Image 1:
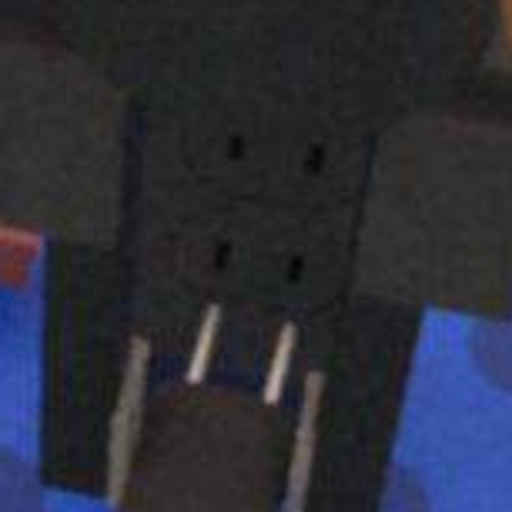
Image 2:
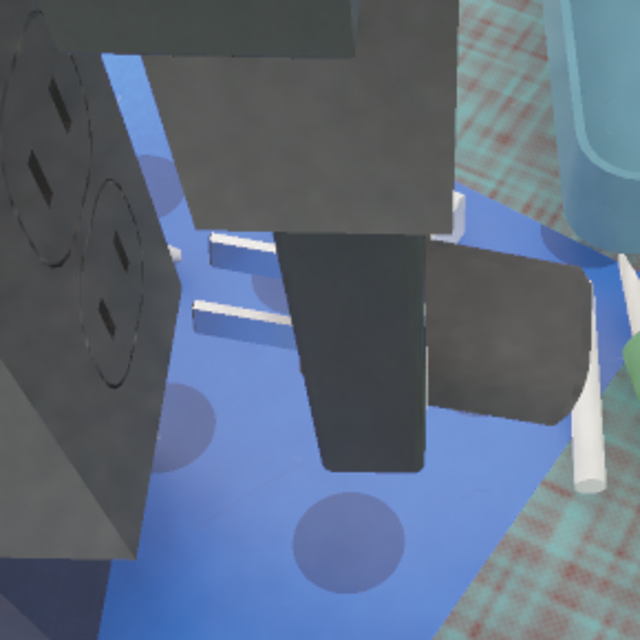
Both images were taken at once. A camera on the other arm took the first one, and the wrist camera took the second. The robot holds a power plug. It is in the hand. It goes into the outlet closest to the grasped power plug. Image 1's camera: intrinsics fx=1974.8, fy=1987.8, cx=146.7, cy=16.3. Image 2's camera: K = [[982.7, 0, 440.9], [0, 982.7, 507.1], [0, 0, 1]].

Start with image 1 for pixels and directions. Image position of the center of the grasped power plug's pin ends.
(251, 323)

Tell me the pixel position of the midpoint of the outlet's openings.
(258, 262)

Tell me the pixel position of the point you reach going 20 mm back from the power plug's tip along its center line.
(222, 430)

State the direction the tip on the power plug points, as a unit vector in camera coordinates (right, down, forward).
[0.27, -0.75, 0.60]

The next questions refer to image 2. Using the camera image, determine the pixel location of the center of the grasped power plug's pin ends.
(201, 282)

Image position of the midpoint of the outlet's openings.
(114, 285)

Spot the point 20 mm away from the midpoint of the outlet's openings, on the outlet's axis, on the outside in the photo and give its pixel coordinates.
(247, 287)

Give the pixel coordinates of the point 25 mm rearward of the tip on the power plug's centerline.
(364, 311)

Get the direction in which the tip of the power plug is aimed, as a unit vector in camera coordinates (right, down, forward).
[-0.98, -0.15, -0.11]

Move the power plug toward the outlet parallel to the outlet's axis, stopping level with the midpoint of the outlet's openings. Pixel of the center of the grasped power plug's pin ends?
(115, 281)

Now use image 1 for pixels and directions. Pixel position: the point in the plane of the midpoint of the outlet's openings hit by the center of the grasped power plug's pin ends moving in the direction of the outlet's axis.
(263, 264)

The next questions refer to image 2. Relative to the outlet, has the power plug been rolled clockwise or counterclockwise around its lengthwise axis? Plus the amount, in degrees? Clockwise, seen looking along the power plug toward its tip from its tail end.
counterclockwise, 1 deg

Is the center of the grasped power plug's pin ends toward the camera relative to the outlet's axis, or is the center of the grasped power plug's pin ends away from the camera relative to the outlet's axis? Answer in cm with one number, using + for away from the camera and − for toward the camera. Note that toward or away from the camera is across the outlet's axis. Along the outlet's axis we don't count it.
0.08

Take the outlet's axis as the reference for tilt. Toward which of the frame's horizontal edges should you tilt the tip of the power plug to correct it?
Toward the bottom edge

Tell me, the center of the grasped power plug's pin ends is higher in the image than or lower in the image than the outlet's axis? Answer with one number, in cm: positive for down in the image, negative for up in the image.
-0.06

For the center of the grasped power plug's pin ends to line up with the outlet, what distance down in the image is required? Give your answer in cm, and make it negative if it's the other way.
0.06

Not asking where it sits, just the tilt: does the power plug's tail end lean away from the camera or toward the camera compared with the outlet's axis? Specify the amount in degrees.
away, 5 deg

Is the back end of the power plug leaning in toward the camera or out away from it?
away
